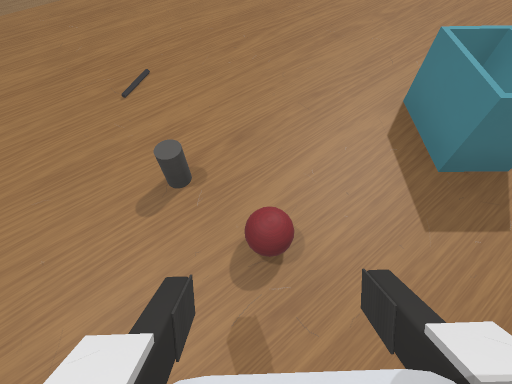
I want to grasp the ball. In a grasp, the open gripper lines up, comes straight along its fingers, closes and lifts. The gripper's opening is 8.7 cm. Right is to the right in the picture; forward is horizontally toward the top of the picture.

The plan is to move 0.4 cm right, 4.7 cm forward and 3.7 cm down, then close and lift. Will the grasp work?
No
